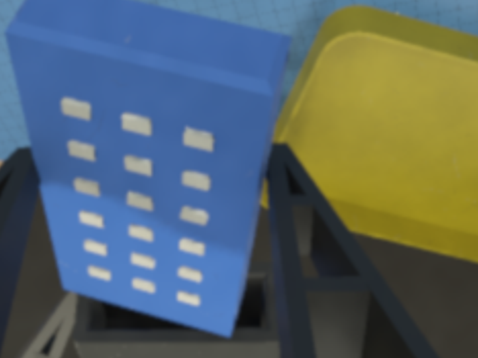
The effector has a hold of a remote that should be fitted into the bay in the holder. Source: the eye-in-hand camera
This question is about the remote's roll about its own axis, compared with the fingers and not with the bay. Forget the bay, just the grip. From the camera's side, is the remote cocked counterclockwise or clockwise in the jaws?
clockwise
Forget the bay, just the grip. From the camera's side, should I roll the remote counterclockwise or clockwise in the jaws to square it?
counterclockwise
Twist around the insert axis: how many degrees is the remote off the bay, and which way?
16°, clockwise
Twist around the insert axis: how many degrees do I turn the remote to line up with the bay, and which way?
16°, counterclockwise
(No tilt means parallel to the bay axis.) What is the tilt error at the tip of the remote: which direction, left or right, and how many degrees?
Left, 4°
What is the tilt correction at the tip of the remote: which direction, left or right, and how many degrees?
Right, 4°
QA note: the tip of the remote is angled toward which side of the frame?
Left
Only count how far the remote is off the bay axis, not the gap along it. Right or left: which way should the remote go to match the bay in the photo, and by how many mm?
Right, 5.9 mm
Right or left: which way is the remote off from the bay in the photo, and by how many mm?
Left, 5.9 mm
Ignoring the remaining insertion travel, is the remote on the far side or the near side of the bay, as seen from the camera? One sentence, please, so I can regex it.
It is on the far side.
